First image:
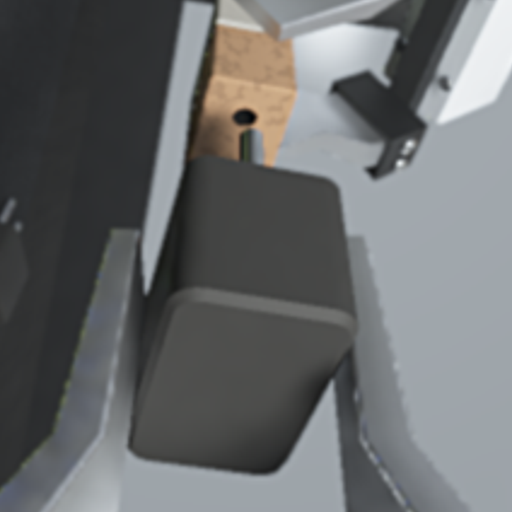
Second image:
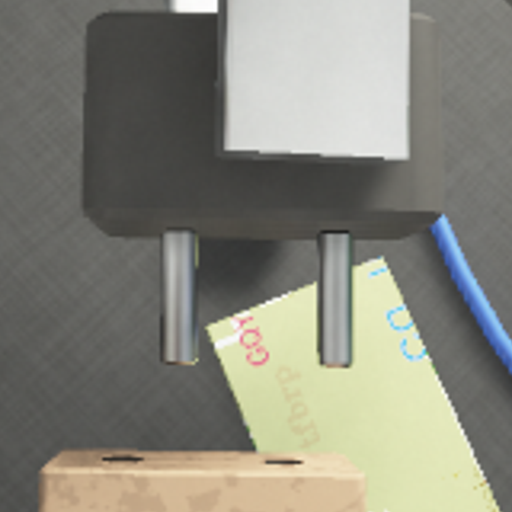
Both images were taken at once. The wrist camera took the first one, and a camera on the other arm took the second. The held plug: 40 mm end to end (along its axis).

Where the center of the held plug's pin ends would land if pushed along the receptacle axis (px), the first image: [240, 128]
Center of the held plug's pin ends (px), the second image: [256, 365]

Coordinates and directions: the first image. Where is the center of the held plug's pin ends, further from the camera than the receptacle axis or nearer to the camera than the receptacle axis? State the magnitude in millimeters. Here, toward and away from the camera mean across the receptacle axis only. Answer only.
Nearer, 6.4 mm

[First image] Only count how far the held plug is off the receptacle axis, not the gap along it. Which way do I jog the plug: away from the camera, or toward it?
away
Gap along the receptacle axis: 11.2 mm
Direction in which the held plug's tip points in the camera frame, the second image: [-0.01, 0.99, -0.11]
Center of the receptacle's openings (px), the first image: [234, 151]

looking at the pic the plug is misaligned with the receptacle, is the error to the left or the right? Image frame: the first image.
to the right

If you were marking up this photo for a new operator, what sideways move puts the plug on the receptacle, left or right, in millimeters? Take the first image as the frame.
Left, 1.0 mm
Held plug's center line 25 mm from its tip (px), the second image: [258, 161]
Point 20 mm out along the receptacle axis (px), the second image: [204, 292]
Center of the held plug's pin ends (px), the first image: [238, 171]

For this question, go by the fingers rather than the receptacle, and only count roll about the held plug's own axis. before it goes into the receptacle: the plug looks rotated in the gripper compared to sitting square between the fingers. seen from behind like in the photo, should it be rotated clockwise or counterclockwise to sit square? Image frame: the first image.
counterclockwise

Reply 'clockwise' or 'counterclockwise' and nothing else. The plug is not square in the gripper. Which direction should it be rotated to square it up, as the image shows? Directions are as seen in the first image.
counterclockwise
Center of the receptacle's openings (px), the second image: [202, 460]
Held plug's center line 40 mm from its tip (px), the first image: [232, 397]
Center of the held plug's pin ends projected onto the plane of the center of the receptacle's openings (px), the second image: [256, 461]

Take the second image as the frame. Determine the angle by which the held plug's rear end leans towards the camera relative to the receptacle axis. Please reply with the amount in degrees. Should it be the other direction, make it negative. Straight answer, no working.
0

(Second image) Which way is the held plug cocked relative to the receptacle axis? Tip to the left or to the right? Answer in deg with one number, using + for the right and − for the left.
0
